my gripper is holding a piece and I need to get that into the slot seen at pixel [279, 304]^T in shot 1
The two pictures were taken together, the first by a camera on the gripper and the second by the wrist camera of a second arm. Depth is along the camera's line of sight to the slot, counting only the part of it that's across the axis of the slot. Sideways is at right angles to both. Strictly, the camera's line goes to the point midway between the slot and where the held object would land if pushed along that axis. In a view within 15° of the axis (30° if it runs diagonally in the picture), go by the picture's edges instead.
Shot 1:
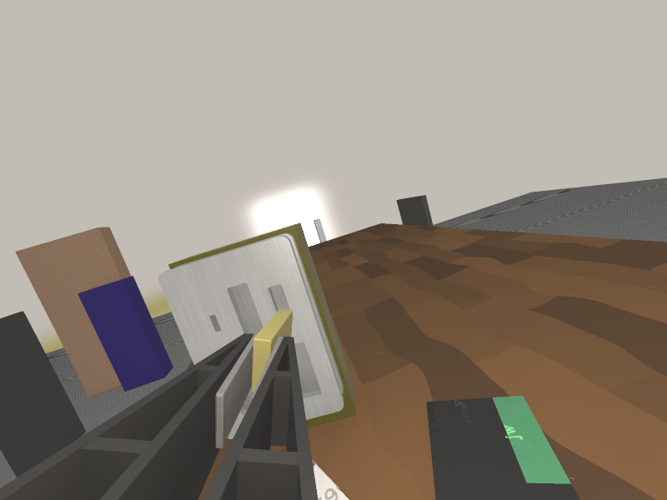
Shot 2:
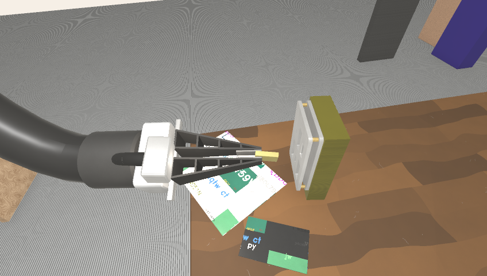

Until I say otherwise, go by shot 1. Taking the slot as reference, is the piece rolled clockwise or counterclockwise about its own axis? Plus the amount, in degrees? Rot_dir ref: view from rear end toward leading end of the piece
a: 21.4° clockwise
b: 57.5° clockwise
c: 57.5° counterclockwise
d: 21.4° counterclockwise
a
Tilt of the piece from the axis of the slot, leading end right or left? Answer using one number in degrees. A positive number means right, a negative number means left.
6.0
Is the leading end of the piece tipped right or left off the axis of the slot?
Right
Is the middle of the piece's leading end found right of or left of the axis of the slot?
Right
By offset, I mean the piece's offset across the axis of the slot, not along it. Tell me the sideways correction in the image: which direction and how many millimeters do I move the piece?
Left, 8 mm
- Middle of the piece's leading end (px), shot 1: (284, 330)
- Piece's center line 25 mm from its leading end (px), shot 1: (264, 361)
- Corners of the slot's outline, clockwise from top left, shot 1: (267, 289), (279, 285), (291, 319), (279, 322)
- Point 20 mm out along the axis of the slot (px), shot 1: (271, 319)
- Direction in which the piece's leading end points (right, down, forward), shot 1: [0.11, -0.14, 0.98]
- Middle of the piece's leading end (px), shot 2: (277, 157)
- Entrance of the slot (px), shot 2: (301, 150)
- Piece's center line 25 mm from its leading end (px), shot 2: (257, 155)
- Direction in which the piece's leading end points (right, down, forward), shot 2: [1.00, 0.07, -0.05]
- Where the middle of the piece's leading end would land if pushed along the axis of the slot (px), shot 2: (302, 156)
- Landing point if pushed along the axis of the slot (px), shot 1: (295, 304)
